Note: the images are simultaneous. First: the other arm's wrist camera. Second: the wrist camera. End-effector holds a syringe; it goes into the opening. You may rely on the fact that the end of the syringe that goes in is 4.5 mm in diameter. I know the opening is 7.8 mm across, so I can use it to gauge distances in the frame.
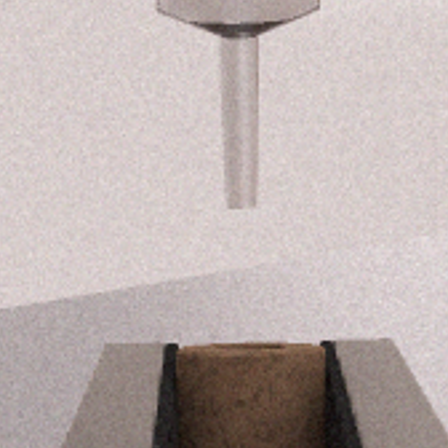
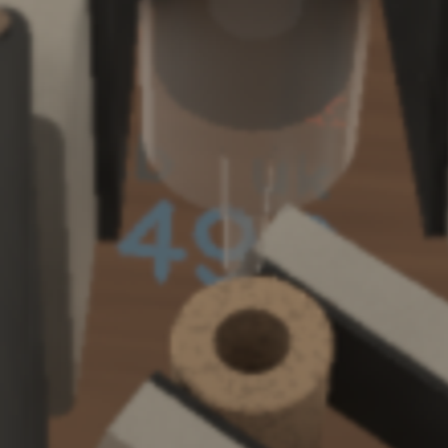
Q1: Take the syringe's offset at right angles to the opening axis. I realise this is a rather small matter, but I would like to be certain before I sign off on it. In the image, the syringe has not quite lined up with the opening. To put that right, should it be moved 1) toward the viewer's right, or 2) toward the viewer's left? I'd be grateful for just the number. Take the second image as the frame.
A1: 1

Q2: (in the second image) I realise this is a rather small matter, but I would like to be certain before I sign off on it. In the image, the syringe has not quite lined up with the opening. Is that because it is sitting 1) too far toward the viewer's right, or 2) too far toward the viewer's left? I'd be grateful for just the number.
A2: 2
